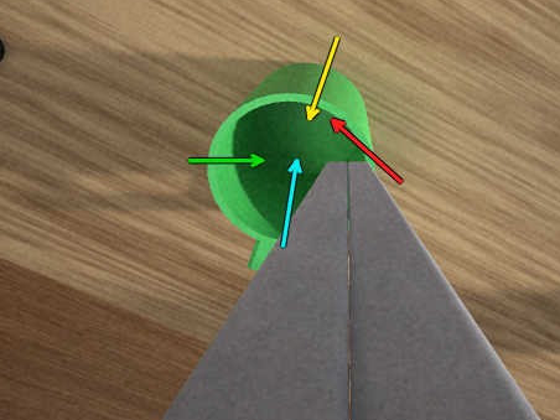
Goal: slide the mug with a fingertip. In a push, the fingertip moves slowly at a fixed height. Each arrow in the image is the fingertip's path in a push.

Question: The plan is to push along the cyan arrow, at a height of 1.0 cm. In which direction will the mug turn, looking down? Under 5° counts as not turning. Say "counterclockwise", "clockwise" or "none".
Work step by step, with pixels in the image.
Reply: The push goes from (283, 246) to (296, 161).
In the image, it goes mostly up.
The center of mass is at (298, 149). Projected to the push's height, it's at (303, 135).
The push's line passes through the center of mass.
Pushing up, through the center of mass, slides it with almost no turn.
Answer: none
